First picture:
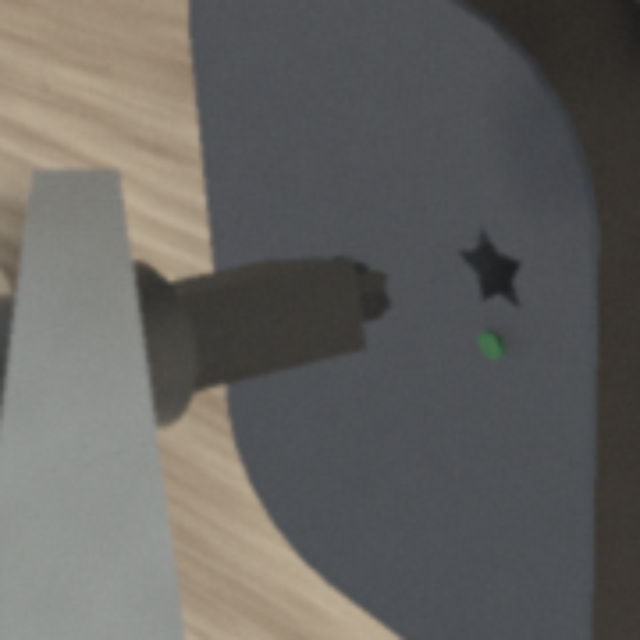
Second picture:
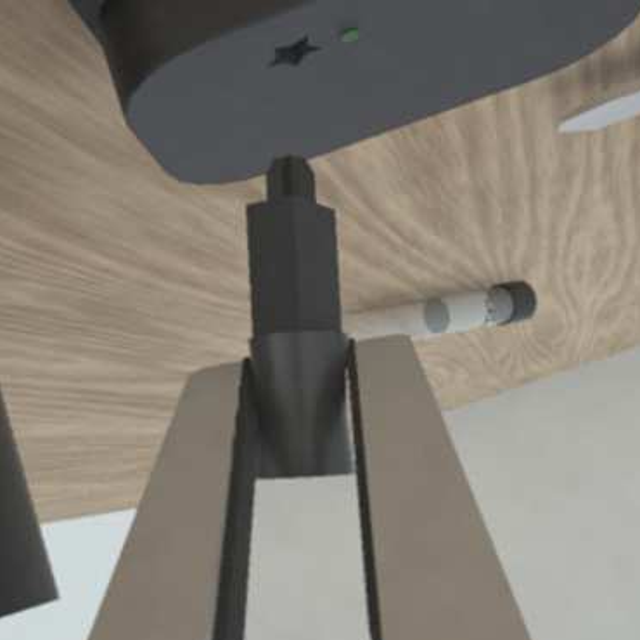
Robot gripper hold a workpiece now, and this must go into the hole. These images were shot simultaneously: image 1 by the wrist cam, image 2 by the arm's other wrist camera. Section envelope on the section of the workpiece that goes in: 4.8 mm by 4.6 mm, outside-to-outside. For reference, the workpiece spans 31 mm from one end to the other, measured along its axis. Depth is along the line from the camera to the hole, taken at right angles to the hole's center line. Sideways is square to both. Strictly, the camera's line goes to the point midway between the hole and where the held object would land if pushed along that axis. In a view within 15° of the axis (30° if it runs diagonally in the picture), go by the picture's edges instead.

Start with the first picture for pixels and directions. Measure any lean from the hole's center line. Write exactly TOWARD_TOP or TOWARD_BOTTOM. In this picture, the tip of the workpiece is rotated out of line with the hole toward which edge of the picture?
TOWARD_BOTTOM
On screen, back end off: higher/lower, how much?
Higher, 12°
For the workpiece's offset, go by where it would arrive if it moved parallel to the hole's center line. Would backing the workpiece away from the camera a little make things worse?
No
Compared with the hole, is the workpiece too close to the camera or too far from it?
Too close
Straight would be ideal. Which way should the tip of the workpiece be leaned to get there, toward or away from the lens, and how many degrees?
Toward the lens, 9°
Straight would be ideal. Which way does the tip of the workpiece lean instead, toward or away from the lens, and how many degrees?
Away from the lens, 9°
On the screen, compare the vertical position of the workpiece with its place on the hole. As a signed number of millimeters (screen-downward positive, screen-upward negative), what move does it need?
+2.6 mm
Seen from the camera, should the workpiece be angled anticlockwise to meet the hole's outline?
No
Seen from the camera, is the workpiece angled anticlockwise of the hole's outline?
Yes
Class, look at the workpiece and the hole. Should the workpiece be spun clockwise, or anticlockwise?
clockwise
